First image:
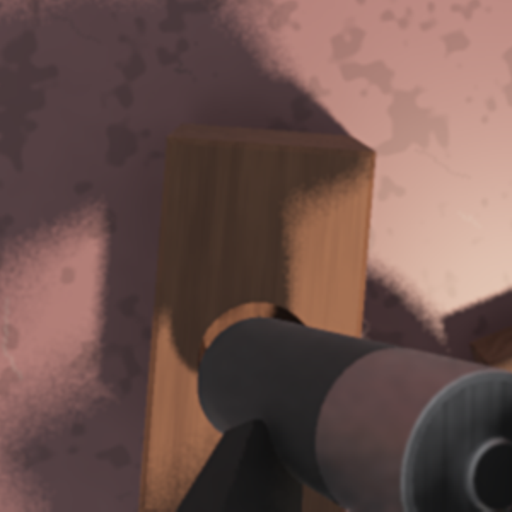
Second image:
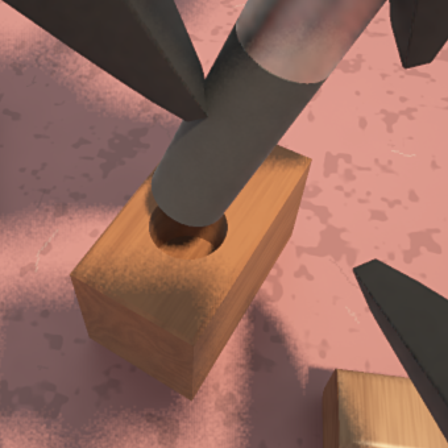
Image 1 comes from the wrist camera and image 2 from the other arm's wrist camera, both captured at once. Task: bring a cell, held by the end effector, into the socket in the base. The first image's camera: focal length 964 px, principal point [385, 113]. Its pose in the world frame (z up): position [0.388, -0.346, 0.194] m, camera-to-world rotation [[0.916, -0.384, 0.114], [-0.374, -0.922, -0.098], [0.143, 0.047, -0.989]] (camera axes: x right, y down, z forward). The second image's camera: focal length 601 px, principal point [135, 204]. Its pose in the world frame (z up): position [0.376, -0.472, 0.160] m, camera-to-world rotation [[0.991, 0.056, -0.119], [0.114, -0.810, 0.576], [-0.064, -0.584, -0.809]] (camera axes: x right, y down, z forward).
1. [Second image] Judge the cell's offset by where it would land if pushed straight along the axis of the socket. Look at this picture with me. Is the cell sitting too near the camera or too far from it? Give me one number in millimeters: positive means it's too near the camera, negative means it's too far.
-1.0 mm

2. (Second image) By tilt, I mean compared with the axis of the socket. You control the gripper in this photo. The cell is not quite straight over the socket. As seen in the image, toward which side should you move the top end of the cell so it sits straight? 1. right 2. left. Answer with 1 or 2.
2

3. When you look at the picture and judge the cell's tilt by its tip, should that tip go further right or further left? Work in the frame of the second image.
The tip should go further right.
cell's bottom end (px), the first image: [255, 378]
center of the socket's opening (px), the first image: [257, 361]
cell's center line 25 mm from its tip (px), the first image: [320, 404]
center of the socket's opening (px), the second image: [188, 225]
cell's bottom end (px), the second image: [188, 193]
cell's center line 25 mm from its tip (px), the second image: [234, 121]
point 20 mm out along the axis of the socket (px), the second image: [188, 174]
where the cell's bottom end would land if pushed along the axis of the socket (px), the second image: [188, 222]
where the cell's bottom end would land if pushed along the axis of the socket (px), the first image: [255, 355]
